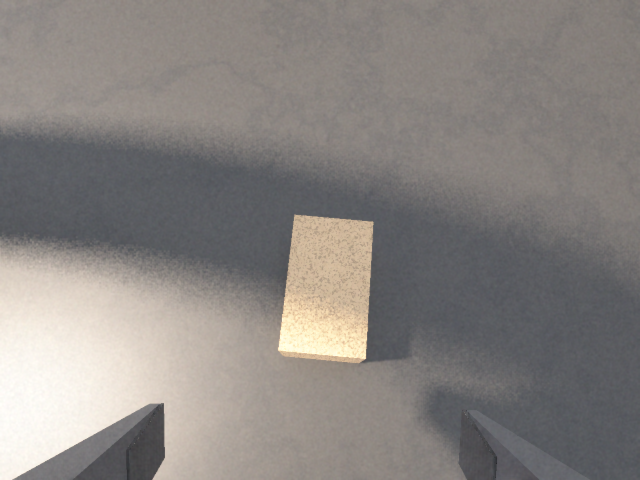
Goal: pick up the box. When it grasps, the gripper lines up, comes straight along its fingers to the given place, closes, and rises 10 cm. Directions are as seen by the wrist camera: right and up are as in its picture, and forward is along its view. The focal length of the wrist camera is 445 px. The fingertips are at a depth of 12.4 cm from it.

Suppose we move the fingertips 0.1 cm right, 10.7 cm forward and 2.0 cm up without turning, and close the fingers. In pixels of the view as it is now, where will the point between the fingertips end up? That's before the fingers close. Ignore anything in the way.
(318, 304)

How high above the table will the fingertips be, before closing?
3.8 cm

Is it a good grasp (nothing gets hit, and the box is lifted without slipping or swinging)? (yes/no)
yes

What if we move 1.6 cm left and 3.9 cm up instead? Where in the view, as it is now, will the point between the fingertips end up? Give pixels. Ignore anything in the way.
(254, 292)

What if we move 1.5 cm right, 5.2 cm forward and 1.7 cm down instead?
(353, 420)
